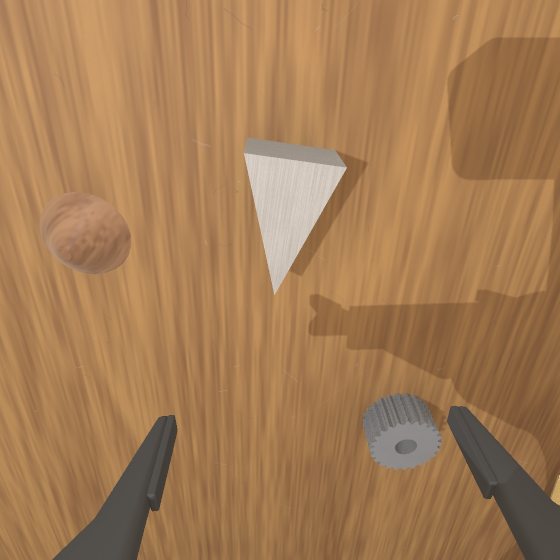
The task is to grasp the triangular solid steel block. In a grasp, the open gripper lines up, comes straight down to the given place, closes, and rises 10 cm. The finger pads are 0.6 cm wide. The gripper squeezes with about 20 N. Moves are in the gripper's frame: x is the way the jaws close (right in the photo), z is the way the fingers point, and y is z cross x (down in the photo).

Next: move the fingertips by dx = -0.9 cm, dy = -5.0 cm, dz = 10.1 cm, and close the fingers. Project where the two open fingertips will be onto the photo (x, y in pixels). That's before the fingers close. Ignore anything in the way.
[185, 155] and [359, 151]

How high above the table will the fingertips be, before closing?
0.9 cm

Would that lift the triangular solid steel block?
Yes
